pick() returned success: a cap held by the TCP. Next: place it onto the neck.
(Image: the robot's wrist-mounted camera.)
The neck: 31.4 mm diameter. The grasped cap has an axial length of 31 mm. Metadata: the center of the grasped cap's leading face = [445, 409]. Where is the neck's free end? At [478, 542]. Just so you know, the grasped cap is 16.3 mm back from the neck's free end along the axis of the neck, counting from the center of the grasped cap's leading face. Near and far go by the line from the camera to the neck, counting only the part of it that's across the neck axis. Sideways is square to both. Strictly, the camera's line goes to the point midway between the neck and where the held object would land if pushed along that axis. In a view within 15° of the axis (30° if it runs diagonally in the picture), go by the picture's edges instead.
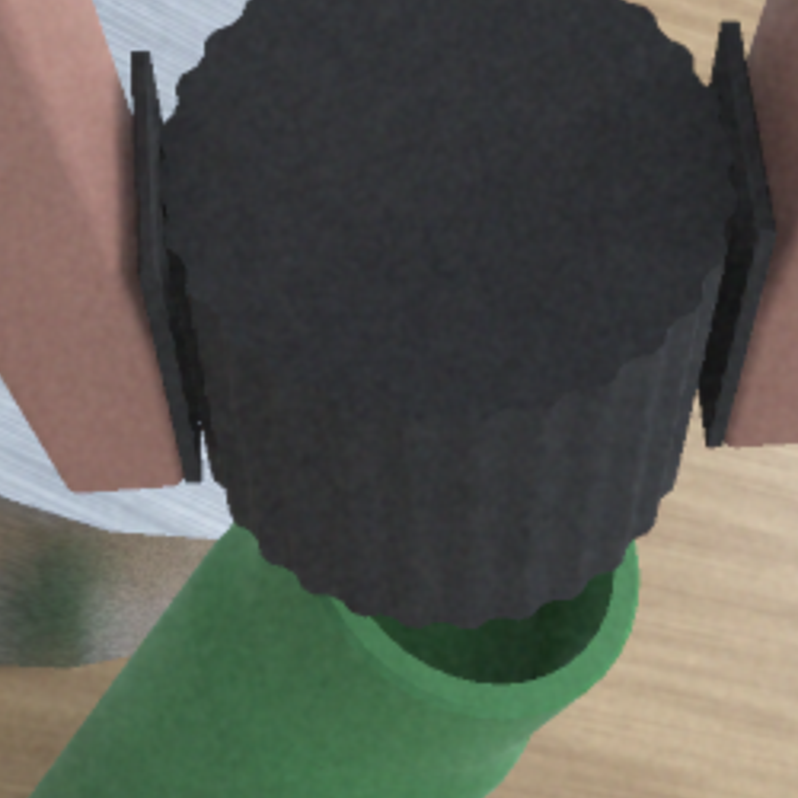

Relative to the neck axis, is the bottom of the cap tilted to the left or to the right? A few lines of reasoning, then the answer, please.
Bottom at [445, 409]
30 mm back along its center line: [448, 173]
If it were straight, that would be at [619, 204]
The difference has a component of 145.7 px to the left
At about 15.62 px/mm, that's 145.7 / 15.62 = 9.3 mm
Its rear end leans asin(9.3 / 30) = 18° that way, so its bottom points to the right
Answer: right
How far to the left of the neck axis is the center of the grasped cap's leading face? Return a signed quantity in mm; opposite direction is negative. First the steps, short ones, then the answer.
Bottom at [445, 409], neck at [478, 542]
Gap along the axis ≈ 16.3 mm
Pushed straight on, it lands at [371, 496]
Its miss has a component of 109.8 px to the left
Scale that way ≈ 11.91 px/mm
Offset = 109.8 / 11.91 = 9.2 mm
Answer: 9.2
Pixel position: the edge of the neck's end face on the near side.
[376, 657]
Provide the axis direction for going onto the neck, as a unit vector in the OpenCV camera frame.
[-0.42, 0.35, 0.84]
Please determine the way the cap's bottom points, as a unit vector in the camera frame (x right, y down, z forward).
[-0.05, 0.40, 0.92]
